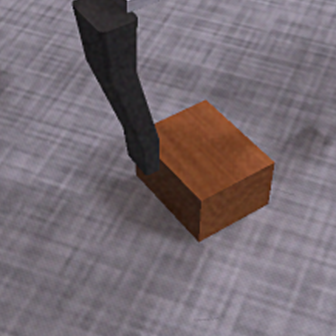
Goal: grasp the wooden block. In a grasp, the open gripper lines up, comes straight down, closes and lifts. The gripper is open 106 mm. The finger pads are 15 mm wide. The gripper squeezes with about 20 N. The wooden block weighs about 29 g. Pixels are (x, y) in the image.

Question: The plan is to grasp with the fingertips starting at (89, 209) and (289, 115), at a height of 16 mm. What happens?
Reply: It's held firmly, and lifts cleanly.
